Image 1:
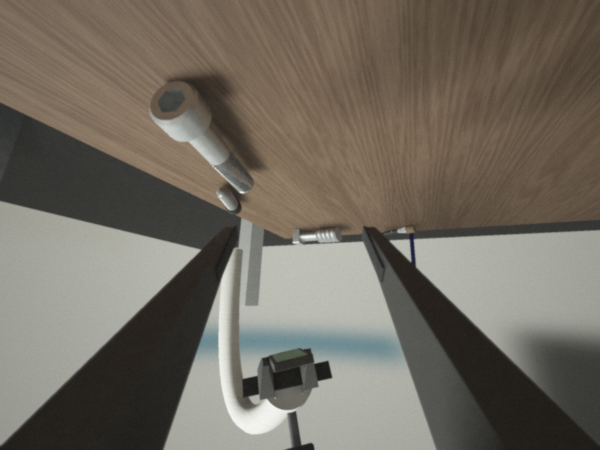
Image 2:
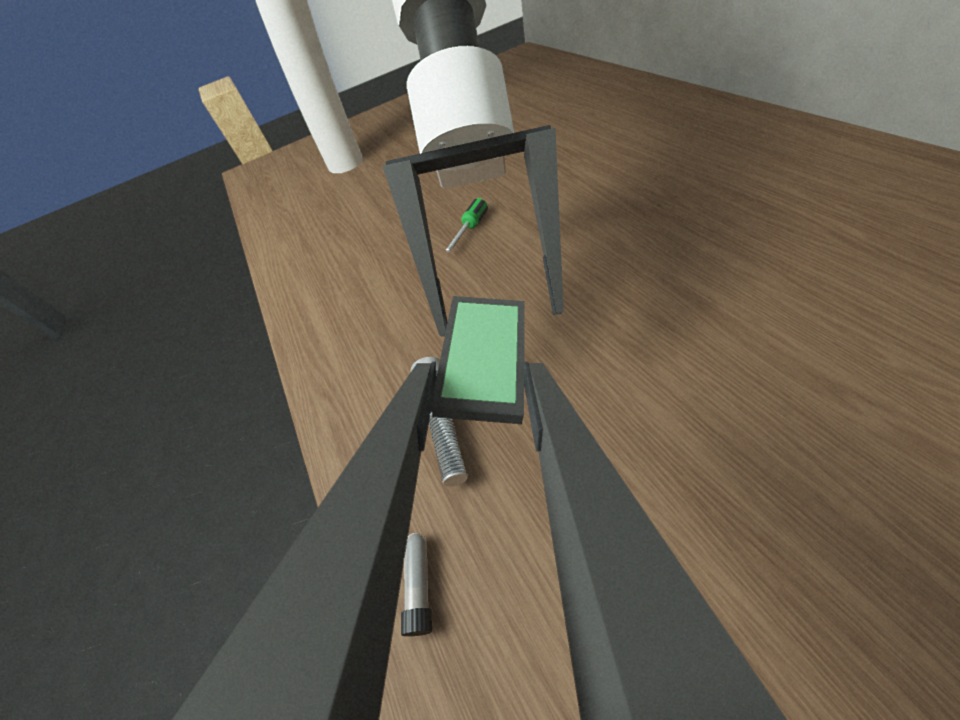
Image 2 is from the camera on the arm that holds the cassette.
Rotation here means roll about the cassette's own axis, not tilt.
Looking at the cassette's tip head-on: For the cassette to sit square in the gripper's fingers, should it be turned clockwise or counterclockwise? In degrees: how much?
Clockwise, 2 degrees
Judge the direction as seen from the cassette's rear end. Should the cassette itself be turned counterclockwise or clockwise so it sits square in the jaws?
Counterclockwise
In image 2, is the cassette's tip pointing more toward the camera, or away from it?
Away
